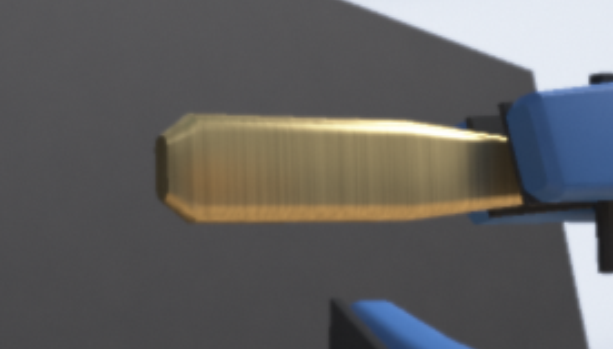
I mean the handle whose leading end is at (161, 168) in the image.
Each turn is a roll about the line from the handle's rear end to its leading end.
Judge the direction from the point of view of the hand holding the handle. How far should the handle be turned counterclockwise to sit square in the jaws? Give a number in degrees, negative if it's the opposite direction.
-12

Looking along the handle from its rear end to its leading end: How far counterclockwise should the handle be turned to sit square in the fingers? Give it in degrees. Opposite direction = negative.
-12

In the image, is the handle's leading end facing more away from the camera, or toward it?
toward

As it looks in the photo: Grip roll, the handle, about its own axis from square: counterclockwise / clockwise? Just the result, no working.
clockwise

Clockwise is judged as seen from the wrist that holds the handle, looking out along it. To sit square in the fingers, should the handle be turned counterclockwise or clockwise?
clockwise
